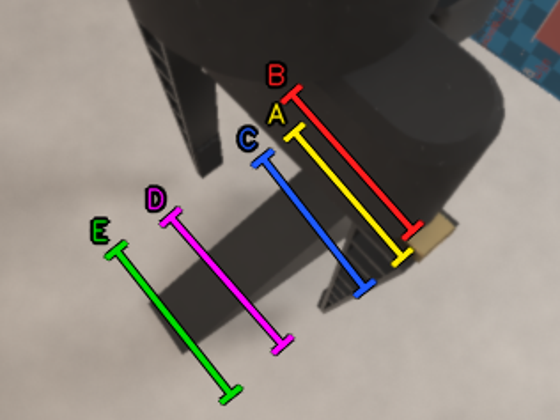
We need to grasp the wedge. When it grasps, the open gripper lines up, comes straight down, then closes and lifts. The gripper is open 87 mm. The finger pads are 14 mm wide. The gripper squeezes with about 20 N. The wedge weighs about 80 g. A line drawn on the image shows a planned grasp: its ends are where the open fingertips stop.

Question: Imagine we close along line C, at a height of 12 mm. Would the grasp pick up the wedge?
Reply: Yes
